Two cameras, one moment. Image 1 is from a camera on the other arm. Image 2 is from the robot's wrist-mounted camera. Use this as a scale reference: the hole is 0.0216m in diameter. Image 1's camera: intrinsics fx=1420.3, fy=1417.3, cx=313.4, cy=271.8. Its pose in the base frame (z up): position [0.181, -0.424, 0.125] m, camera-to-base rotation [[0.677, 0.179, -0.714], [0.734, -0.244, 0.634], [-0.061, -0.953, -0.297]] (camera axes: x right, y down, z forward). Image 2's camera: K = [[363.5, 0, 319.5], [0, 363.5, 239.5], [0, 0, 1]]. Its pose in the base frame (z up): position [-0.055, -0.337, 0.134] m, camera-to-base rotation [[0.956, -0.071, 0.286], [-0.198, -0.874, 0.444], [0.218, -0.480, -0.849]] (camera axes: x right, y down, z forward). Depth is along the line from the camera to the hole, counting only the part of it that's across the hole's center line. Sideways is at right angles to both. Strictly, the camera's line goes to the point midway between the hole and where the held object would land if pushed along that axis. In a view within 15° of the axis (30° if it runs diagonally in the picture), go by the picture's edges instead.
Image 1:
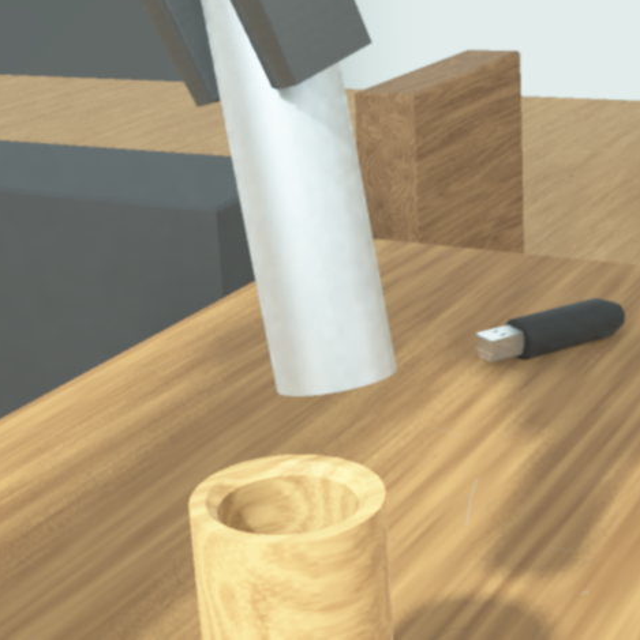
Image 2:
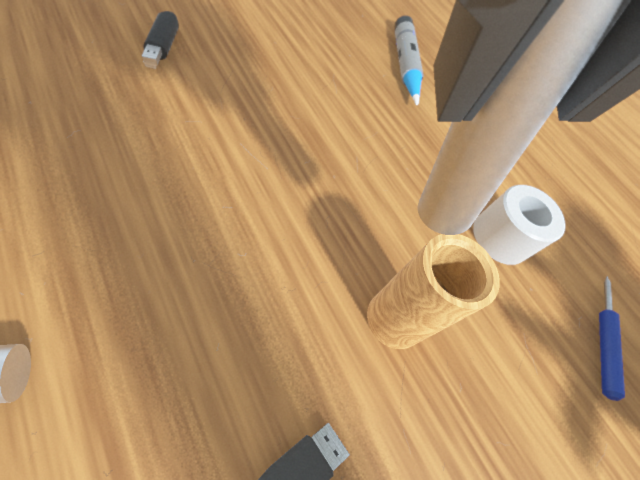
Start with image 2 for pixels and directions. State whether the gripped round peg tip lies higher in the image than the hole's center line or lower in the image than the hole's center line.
higher
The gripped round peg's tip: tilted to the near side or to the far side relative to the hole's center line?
far side
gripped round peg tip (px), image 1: [336, 379]
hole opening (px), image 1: [287, 496]
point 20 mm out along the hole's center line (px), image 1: [278, 373]
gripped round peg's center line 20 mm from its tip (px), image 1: [313, 258]
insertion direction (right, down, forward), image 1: [0.06, 0.95, 0.30]
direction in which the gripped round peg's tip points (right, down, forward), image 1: [0.18, 0.98, 0.12]
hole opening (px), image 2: [461, 269]
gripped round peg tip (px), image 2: [445, 210]
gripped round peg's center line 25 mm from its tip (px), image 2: [472, 162]
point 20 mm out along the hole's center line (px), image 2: [496, 242]
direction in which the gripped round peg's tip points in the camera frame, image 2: [0.00, 0.48, 0.88]
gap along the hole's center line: 11.9 mm
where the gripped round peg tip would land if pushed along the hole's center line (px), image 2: [429, 228]
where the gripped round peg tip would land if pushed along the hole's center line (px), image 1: [340, 447]
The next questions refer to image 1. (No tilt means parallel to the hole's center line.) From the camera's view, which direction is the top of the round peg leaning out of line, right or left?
Left
